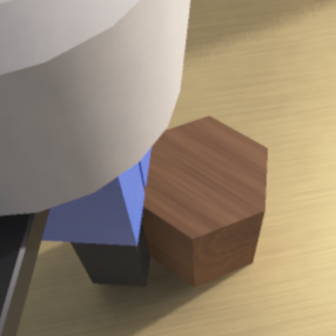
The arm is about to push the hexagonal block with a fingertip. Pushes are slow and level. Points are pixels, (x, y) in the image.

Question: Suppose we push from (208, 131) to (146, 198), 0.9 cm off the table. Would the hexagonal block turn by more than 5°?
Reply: Yes.
